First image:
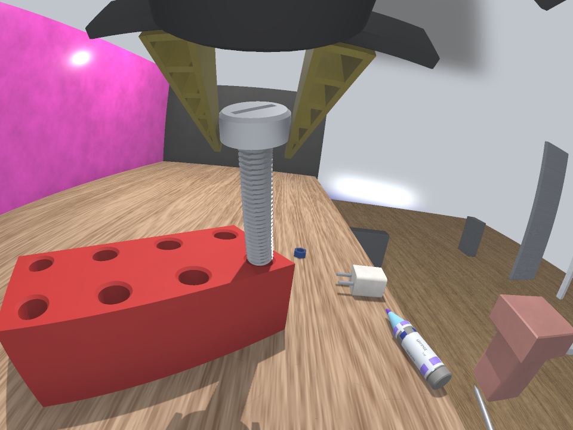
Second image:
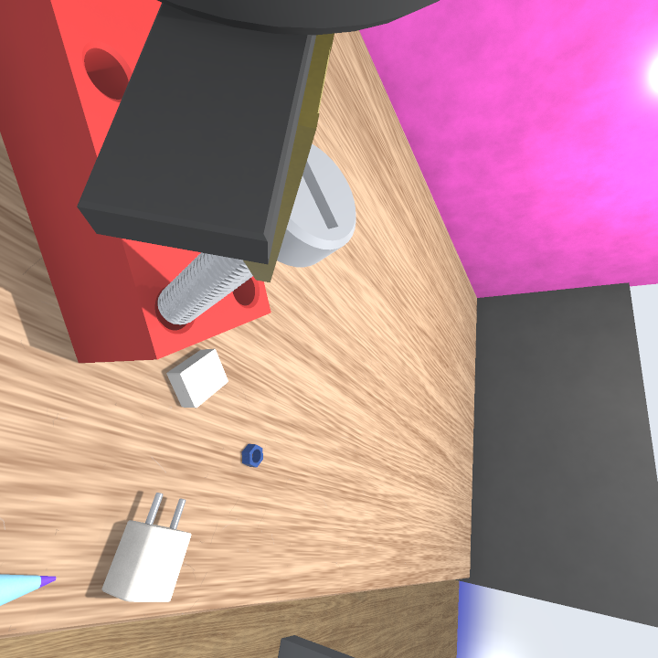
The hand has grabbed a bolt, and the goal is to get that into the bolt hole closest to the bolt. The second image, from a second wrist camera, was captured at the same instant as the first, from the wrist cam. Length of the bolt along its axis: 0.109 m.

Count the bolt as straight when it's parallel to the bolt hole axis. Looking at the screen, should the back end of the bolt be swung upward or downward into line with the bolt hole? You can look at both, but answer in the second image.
downward
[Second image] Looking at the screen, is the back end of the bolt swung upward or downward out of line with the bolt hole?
upward
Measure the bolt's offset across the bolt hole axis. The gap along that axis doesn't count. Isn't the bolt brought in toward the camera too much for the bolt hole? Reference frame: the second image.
Yes
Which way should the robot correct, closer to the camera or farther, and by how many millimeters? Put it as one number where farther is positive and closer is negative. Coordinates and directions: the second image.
+2.1 mm
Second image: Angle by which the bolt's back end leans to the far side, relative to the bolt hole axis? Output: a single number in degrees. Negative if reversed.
-15
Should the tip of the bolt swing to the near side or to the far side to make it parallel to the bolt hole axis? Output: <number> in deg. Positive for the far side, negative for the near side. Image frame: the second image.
-15
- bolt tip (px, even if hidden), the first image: (259, 256)
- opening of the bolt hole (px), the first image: (259, 259)
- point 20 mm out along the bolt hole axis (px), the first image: (262, 234)
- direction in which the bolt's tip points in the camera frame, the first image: [-0.03, 0.79, 0.61]
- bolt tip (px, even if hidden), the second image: (177, 306)
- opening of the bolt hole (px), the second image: (176, 309)
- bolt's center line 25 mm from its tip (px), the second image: (198, 287)
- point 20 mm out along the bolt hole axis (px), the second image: (205, 305)
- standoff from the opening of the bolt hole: 3.4 mm
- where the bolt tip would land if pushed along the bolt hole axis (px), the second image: (172, 306)
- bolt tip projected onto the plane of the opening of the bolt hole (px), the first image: (259, 260)
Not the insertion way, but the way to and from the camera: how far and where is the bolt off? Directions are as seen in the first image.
2.6 mm too close to the camera
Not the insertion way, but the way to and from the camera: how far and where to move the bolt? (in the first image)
2.6 mm farther from the camera
